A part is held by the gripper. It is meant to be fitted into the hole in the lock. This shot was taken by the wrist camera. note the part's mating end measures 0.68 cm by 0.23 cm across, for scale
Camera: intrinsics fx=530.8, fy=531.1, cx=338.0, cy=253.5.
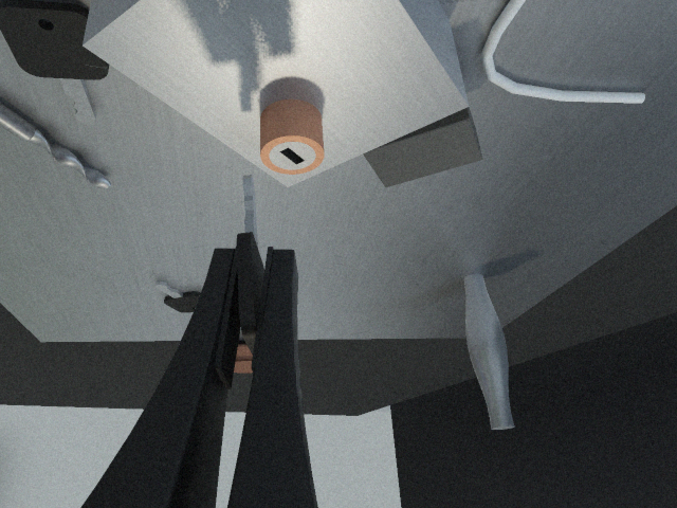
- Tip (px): [248, 177]
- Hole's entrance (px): [292, 156]
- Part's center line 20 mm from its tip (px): [251, 239]
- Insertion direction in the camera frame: [-0.07, -0.90, 0.44]
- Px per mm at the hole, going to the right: 3.6
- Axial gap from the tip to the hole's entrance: 3.2 mm
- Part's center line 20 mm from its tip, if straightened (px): [247, 240]
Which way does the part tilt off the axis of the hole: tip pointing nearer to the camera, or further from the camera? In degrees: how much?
2 degrees further
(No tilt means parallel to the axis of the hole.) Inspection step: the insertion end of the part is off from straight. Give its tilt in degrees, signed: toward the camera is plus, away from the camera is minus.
-2°
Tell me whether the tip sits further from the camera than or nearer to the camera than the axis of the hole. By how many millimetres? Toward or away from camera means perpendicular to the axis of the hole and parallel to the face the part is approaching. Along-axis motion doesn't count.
5.5 mm further
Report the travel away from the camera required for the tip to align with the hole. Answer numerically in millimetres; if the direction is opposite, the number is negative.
-5.5
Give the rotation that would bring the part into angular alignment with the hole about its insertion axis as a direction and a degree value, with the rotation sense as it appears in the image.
anticlockwise 32 deg
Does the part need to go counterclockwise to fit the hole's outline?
Yes
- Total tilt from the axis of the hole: 4 degrees
